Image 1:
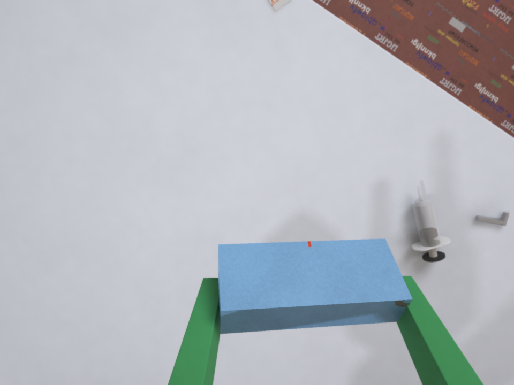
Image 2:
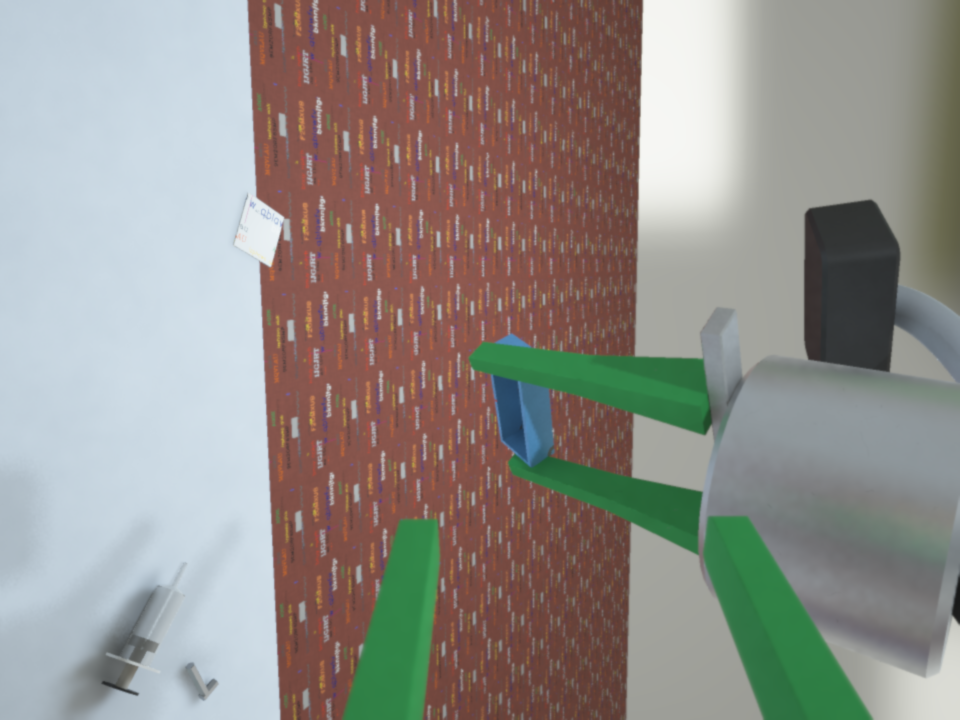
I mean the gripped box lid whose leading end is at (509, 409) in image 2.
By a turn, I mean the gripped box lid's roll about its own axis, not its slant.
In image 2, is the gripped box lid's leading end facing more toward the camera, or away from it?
Toward
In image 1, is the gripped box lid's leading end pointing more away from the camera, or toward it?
Away
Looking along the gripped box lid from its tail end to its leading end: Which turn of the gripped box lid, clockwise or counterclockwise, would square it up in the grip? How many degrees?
7° clockwise
